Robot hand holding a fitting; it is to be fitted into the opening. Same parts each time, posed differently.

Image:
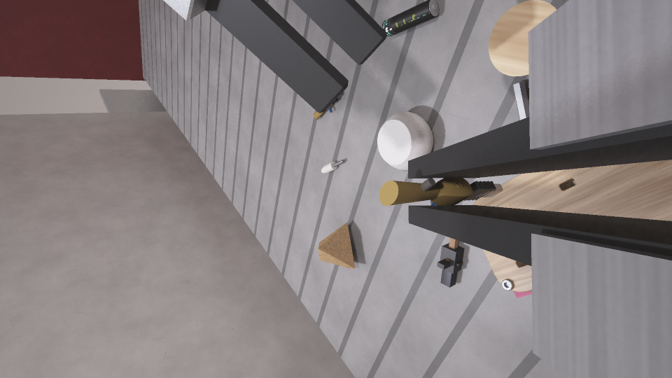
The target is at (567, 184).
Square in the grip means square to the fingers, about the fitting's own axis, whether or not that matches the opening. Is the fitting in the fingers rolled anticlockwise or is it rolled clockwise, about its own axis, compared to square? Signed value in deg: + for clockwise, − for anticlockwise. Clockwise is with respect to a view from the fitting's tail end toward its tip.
-27

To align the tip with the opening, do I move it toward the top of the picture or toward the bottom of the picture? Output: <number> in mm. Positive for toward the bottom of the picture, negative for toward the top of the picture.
-2

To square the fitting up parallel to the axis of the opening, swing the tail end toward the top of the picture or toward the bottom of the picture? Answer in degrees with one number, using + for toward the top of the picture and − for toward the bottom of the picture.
1

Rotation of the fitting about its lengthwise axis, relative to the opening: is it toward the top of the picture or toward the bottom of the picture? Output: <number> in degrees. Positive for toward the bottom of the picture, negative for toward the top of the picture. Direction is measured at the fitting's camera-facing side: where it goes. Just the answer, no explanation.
0

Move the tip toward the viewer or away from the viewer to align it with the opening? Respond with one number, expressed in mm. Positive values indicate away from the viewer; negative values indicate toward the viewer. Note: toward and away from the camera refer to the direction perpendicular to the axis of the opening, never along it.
-4
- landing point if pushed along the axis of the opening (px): (557, 189)

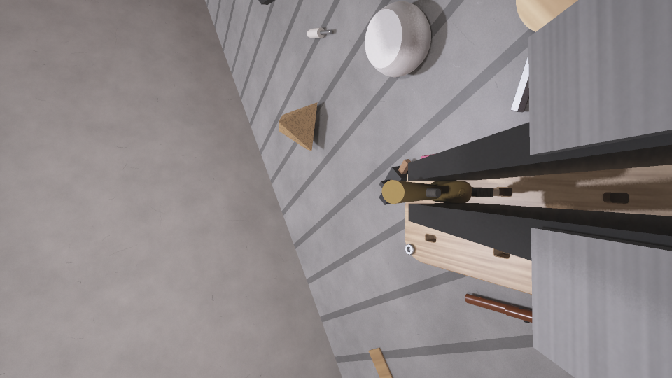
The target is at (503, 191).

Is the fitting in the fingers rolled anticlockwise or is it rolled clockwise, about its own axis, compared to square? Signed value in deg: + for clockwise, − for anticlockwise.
3

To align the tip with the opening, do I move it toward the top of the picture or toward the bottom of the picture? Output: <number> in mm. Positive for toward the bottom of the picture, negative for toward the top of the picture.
0

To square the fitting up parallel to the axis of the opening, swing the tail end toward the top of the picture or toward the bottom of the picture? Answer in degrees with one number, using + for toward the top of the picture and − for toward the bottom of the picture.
0

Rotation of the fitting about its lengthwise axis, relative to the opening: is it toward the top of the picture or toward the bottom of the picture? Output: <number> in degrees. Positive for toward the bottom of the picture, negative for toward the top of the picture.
0

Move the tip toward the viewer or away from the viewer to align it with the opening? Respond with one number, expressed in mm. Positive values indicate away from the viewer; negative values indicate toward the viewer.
0
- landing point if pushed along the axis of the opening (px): (503, 191)

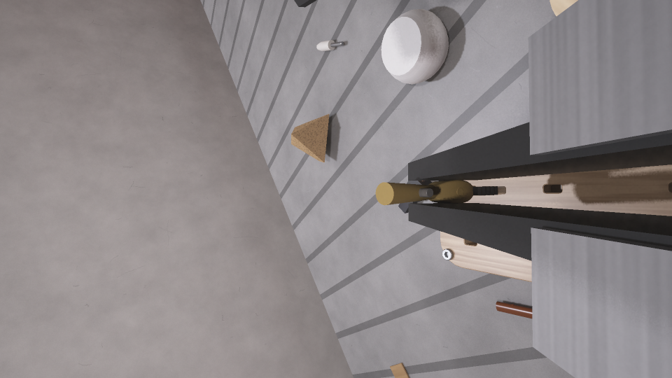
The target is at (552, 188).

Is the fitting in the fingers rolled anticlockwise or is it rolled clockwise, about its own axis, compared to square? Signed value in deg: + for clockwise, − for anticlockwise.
0

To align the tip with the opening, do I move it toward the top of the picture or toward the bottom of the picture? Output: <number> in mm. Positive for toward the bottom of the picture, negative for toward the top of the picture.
-1

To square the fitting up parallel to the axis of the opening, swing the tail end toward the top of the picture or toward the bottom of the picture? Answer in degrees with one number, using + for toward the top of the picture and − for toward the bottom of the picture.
1

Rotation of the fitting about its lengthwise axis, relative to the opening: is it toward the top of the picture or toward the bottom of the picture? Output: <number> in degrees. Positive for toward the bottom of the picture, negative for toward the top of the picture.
0

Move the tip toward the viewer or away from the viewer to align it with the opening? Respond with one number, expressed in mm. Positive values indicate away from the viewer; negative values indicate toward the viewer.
-10
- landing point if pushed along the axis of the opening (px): (526, 190)

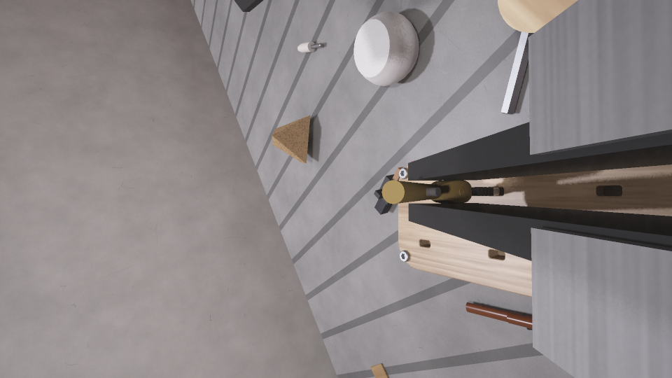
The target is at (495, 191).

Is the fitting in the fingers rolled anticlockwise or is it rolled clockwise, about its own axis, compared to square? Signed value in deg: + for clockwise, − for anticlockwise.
0

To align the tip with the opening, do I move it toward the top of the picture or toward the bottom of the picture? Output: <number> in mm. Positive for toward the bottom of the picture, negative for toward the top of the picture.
0

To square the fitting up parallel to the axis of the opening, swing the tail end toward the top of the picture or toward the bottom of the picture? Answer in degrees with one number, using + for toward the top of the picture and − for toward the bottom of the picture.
0

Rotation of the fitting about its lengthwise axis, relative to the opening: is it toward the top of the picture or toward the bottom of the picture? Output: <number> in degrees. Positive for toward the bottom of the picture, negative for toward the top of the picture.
0

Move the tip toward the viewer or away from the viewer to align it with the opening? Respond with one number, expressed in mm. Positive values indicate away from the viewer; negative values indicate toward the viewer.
0
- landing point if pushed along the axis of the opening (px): (495, 191)
